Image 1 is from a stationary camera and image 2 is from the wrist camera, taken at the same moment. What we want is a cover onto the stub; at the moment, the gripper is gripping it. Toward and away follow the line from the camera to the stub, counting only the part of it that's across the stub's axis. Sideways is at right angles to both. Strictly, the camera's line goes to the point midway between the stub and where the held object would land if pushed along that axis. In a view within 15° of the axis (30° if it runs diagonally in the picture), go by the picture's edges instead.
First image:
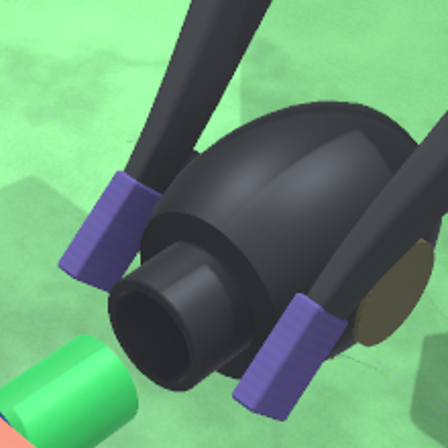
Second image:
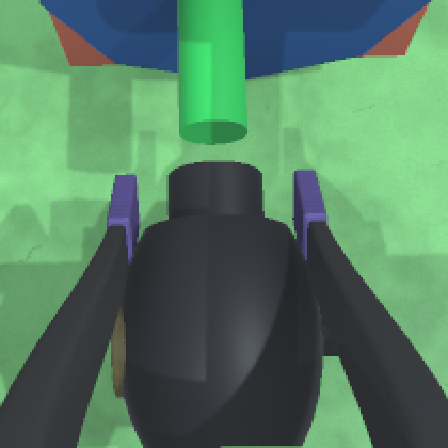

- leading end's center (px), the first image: [151, 336]
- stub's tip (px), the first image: [103, 378]
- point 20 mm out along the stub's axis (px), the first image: [189, 317]
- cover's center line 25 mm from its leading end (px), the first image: [253, 264]
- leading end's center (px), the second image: [214, 175]
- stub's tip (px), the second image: [213, 132]
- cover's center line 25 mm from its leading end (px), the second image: [217, 285]
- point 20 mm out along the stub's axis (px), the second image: [215, 216]
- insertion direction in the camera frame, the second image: [-0.01, -0.94, 0.34]
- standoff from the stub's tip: 1.1 cm
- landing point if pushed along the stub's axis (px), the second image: [213, 130]
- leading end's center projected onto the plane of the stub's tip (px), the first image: [103, 370]
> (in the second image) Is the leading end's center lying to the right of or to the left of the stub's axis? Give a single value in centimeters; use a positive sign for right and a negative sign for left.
0.0
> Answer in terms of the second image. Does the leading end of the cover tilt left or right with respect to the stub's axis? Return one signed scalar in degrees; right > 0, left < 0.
0
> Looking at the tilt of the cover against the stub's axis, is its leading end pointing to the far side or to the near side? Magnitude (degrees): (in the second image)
0°
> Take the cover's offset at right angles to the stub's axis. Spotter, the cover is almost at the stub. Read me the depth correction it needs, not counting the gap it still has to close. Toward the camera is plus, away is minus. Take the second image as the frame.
-2 mm
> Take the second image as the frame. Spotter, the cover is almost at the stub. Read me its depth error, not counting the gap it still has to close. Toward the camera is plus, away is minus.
+2 mm
